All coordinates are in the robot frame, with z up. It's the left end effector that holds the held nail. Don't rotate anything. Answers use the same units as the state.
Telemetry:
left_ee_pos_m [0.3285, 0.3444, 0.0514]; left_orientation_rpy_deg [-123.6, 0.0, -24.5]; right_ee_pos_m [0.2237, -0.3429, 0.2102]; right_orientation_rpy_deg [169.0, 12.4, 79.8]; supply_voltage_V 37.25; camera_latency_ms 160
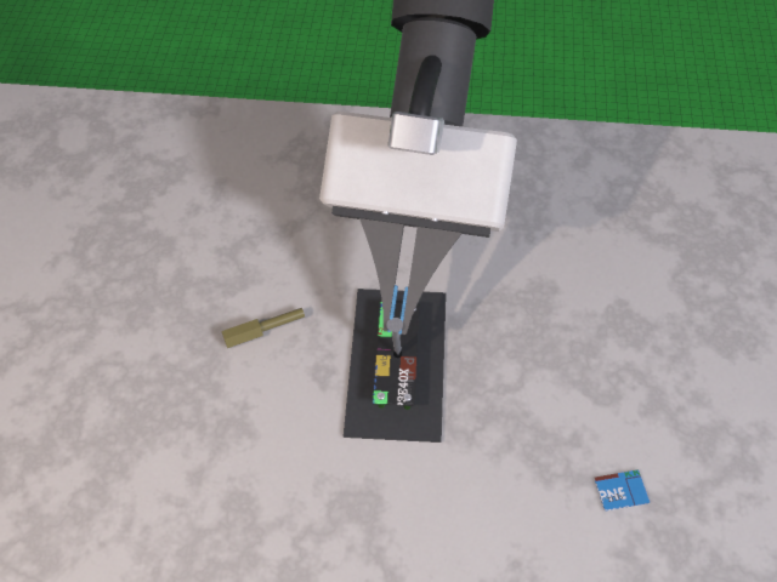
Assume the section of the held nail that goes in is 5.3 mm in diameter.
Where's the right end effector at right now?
[0.2237, -0.3429, 0.2102]
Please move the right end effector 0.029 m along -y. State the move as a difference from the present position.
[0.0000, -0.0290, 0.0000]
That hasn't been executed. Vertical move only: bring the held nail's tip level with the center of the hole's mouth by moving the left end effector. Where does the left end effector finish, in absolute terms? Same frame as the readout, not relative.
[0.3285, 0.3444, 0.0512]
